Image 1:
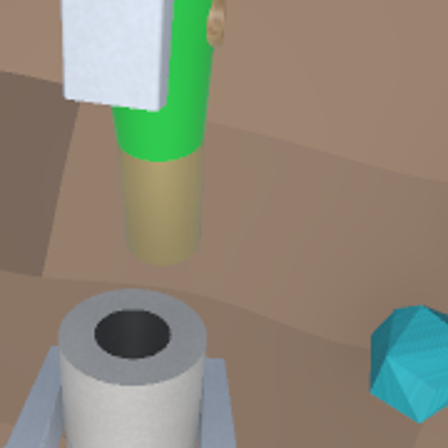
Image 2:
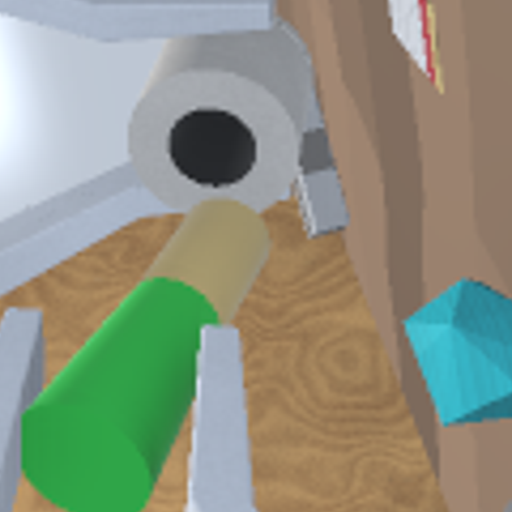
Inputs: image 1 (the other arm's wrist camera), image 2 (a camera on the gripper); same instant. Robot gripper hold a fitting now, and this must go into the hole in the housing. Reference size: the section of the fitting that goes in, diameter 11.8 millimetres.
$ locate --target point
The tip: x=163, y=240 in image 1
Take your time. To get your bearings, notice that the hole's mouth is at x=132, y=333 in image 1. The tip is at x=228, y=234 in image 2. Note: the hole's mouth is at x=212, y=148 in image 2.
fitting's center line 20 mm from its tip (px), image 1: x=160, y=131
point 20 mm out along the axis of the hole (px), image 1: x=134, y=229
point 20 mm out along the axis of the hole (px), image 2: x=187, y=226
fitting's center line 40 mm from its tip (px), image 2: x=99, y=434
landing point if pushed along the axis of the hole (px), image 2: x=244, y=172
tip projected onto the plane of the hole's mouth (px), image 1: x=159, y=319
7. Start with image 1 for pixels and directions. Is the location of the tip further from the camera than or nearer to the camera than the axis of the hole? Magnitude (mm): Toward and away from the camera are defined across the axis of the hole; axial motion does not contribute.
further, 3.9 mm
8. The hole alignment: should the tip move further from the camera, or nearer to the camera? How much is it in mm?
nearer, 3.9 mm
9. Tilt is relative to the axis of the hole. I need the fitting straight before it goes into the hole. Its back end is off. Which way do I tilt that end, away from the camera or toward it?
Away from the camera.
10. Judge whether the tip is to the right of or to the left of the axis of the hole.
right
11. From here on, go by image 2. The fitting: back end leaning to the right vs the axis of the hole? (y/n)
no
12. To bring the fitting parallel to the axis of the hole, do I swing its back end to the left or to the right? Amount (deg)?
right, 11°
